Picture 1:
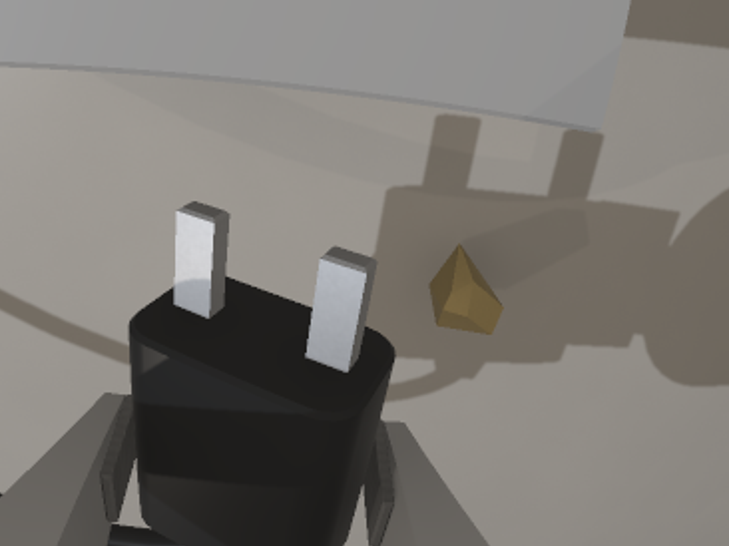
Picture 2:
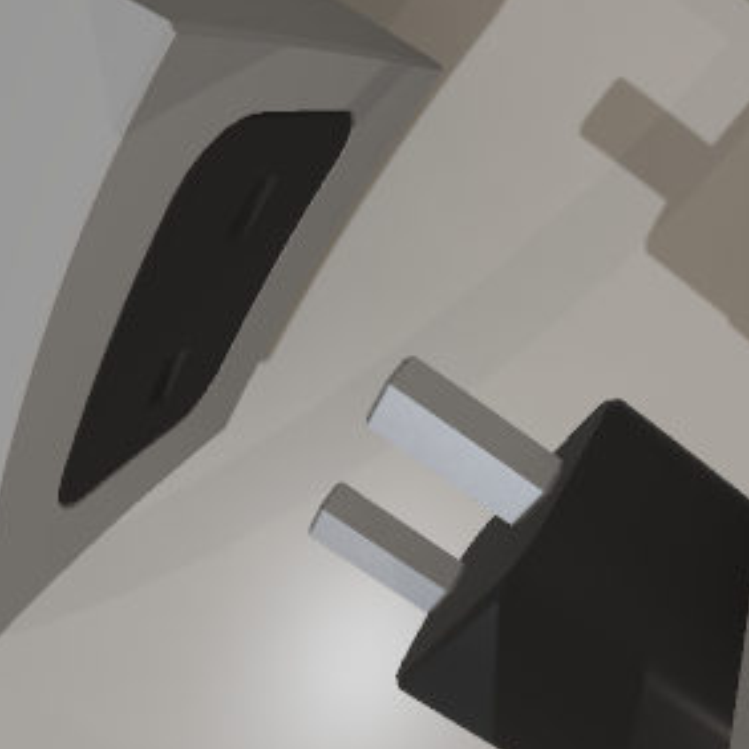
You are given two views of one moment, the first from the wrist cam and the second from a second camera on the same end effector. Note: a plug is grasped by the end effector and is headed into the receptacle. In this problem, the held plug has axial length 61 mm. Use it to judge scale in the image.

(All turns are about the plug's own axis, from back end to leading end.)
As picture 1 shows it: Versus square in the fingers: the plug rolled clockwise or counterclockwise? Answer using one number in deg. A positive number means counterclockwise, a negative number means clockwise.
-26
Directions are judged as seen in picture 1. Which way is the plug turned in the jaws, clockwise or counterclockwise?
clockwise
